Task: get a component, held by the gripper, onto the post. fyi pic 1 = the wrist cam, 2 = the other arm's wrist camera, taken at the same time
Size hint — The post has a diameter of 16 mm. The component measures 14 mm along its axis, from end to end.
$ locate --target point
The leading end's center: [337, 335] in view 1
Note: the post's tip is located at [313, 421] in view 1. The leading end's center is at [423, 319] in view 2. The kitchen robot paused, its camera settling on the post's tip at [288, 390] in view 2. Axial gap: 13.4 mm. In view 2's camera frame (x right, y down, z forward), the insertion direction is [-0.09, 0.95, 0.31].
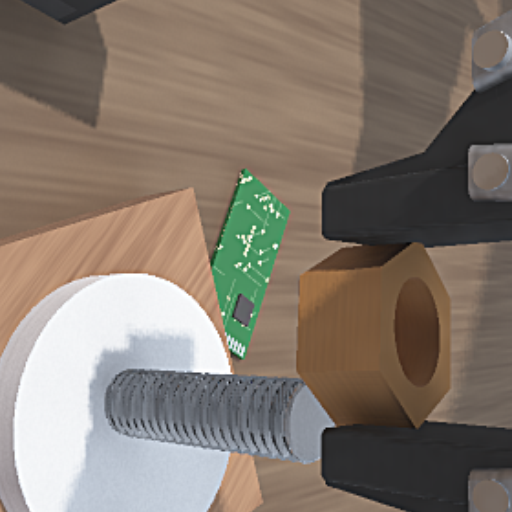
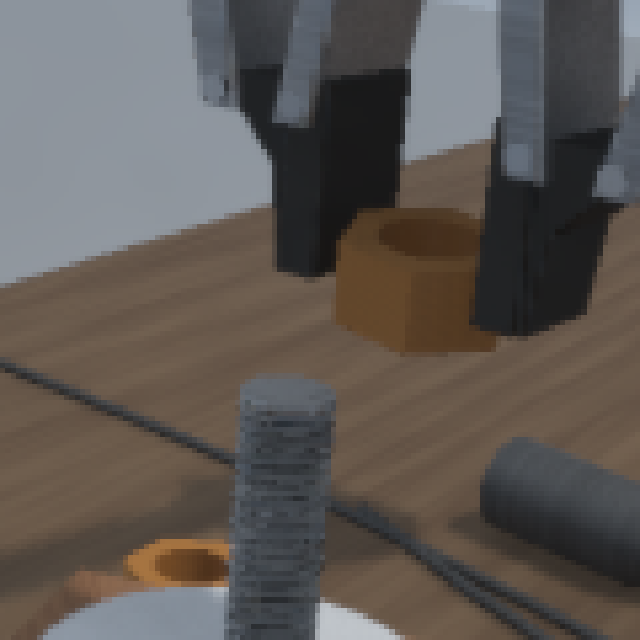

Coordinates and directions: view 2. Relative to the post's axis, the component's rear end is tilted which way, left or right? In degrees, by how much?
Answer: 0°
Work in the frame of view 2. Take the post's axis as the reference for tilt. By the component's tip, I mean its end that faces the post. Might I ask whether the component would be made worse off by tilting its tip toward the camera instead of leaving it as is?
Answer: No
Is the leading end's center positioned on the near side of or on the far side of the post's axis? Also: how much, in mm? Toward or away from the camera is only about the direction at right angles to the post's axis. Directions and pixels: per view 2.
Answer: Far side, 2 mm
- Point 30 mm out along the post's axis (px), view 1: [470, 437]
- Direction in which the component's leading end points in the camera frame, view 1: [-0.75, 0.06, 0.66]
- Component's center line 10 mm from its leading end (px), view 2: [428, 260]
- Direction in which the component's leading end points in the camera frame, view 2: [-0.08, 0.91, 0.41]
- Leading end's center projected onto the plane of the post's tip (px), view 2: [415, 398]
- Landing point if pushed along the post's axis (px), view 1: [272, 335]
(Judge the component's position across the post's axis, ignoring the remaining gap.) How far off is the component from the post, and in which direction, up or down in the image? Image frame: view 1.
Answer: 15 mm up
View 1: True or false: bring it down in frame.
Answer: True
